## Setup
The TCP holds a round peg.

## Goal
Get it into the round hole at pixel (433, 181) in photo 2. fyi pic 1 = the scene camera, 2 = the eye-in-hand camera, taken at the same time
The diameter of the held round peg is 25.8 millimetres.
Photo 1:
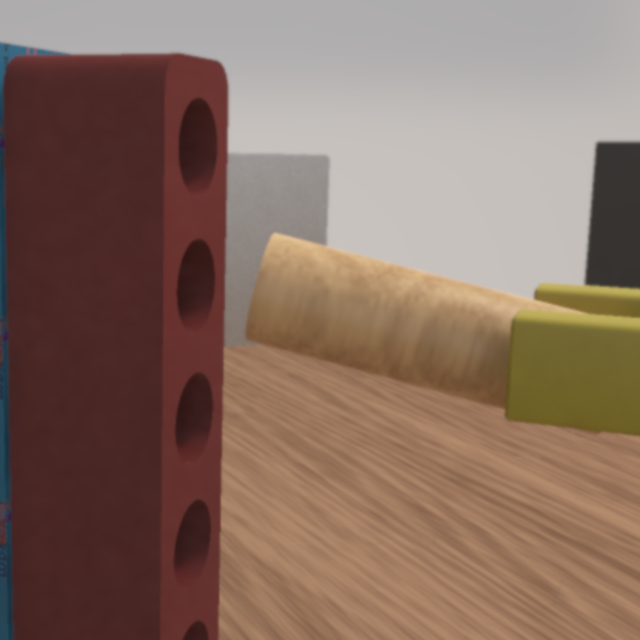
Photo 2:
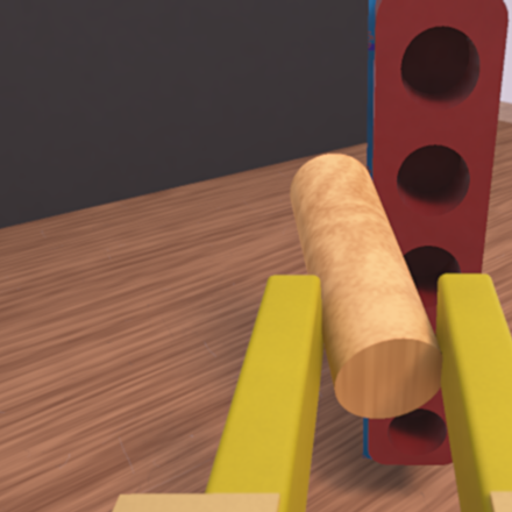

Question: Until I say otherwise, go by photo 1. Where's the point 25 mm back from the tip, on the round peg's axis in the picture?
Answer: x=364, y=314
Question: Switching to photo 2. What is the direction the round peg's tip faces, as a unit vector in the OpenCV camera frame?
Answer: [-0.21, -0.67, 0.71]
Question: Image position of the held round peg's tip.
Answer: x=331, y=191
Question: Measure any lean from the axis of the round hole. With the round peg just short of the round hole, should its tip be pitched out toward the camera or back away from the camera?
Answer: Back away from the camera
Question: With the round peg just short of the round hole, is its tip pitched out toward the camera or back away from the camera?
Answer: Out toward the camera
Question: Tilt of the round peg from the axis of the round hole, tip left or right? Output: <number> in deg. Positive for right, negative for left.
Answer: -11
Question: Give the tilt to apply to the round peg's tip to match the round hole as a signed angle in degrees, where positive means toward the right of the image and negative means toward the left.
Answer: +11°
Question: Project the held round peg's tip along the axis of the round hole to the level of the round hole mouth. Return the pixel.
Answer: x=335, y=162
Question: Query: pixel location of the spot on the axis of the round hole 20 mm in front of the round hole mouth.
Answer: x=437, y=200
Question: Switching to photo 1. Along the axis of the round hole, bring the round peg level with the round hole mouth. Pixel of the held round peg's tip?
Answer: x=140, y=277
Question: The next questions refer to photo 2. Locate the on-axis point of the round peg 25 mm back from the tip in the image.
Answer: x=345, y=237
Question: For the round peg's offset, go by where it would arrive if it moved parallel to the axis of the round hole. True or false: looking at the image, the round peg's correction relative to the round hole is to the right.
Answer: True
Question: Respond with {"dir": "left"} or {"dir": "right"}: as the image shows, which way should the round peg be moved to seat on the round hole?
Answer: {"dir": "right"}
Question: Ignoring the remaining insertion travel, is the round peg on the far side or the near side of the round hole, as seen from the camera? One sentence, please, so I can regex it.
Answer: It is on the near side.
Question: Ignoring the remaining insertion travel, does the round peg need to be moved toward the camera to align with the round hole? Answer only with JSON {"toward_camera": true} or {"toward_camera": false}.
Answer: {"toward_camera": false}
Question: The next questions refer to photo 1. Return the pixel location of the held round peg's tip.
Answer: x=260, y=286
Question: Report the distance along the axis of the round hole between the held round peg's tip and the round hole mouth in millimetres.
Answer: 31.5 mm
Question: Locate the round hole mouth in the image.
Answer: x=196, y=286
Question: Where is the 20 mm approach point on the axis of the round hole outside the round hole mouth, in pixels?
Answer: x=264, y=291
